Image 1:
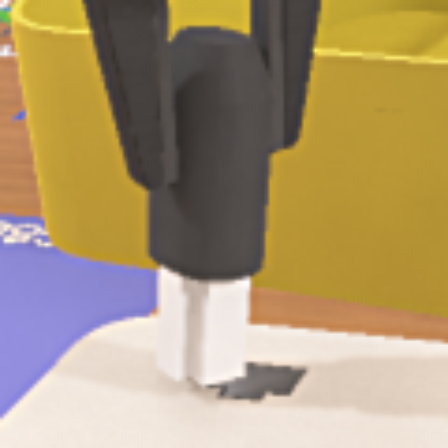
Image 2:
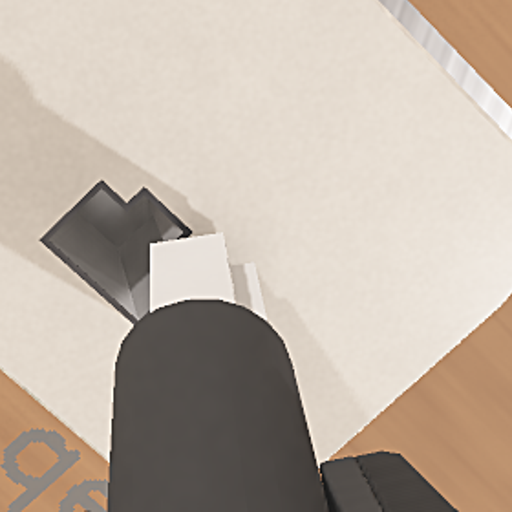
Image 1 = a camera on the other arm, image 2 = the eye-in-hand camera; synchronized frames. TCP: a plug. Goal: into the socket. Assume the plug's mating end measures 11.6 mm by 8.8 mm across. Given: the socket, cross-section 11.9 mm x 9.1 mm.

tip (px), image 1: (199, 367)
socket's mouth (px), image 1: (254, 377)
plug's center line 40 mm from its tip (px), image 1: (213, 65)
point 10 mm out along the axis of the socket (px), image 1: (249, 311)
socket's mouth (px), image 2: (120, 255)
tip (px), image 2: (198, 295)
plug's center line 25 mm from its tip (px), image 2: (217, 488)
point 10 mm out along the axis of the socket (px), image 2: (136, 310)
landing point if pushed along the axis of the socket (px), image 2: (193, 283)
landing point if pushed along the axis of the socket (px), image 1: (201, 381)
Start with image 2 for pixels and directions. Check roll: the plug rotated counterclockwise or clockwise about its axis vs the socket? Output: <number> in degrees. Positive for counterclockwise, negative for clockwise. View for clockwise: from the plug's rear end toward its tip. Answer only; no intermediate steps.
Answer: -33
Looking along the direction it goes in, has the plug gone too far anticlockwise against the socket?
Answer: No
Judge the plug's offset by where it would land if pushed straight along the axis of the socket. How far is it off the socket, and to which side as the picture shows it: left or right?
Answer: 5.5 mm to the right
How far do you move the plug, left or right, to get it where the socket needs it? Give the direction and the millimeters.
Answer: 5.5 mm left
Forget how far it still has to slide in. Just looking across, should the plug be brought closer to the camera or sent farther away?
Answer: closer
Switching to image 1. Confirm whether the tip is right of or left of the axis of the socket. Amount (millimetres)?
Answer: left, 7.5 mm
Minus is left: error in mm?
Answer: -7.5 mm
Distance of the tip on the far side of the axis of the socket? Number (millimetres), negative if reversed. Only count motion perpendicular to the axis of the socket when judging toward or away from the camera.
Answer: 0.4
